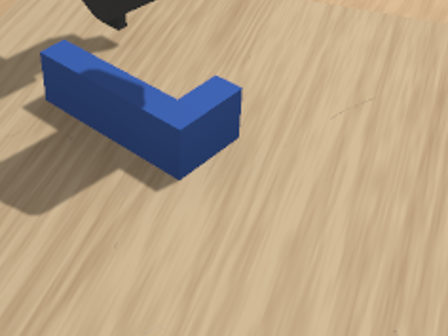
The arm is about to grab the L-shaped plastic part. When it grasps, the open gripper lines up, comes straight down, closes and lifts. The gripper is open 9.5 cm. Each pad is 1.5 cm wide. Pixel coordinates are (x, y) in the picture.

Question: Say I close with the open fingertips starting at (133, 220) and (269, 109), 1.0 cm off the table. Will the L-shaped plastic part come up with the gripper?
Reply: No.
